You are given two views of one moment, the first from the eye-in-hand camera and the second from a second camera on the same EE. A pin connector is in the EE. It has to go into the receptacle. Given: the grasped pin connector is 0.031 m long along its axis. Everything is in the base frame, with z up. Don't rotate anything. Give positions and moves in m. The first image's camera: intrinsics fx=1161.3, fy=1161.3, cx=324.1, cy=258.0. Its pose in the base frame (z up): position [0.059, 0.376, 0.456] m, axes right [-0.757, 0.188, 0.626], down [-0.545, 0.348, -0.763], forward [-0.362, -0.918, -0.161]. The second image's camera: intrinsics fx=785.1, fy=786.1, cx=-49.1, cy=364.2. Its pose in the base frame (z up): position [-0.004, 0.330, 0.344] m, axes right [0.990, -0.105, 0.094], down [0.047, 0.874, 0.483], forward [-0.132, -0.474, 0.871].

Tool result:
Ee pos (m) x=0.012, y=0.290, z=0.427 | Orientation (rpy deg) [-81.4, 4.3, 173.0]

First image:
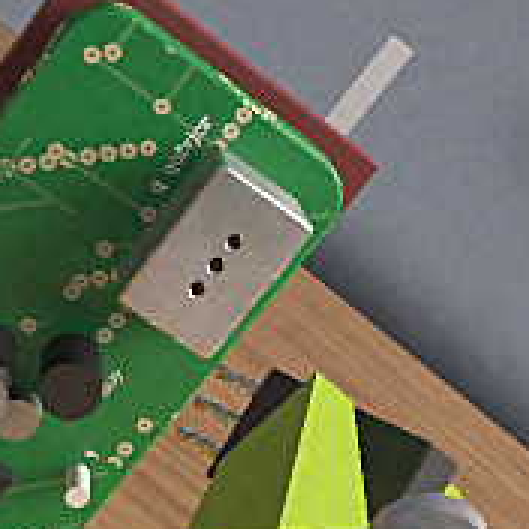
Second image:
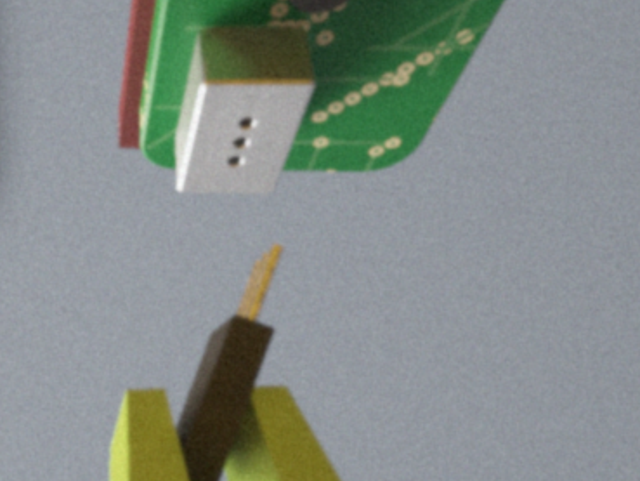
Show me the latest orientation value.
[-81.4, 4.3, 173.0]

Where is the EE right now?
x=0.012, y=0.290, z=0.427
